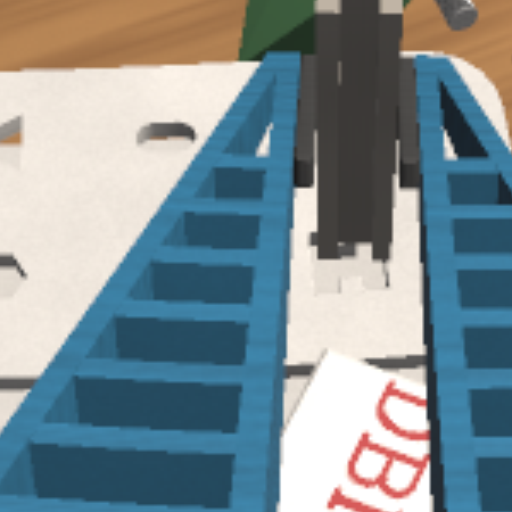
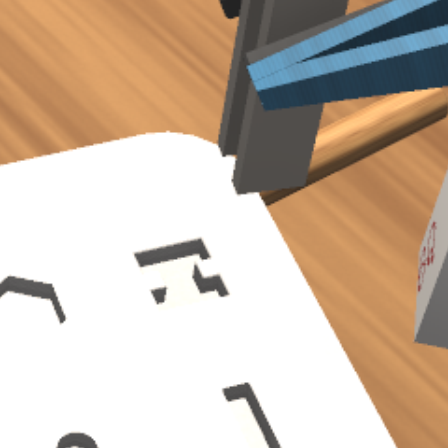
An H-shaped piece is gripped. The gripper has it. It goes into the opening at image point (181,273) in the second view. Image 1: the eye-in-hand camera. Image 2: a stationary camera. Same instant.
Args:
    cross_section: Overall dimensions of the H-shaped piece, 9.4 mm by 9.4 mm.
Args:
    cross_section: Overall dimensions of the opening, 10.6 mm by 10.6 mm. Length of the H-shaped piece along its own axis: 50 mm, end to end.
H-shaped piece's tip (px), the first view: [354, 230]
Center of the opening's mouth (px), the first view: [348, 260]
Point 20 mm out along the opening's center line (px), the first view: [348, 183]
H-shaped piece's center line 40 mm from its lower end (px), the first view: [358, 39]
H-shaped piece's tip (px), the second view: [260, 164]
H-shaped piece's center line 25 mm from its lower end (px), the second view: [286, 36]
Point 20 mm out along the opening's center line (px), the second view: [197, 186]
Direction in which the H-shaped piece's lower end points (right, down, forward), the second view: [0.05, 0.69, 0.73]
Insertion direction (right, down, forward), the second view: [0.04, 0.68, 0.73]
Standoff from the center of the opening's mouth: 21.9 mm
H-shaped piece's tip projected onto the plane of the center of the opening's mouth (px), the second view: [239, 260]
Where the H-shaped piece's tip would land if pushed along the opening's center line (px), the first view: [354, 312]
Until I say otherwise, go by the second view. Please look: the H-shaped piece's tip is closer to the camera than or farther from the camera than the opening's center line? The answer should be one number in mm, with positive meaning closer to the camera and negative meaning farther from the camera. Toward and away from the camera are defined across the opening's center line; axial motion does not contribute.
-4.6
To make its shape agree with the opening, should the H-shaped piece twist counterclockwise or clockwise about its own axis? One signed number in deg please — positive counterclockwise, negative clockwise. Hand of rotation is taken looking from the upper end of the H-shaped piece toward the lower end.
6
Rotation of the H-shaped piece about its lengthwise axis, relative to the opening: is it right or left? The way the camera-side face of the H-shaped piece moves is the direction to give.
Left
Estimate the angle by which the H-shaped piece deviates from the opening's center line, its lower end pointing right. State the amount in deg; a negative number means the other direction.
1
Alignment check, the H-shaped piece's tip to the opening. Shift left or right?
Left
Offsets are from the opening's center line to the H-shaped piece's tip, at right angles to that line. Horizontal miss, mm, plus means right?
7.7 mm
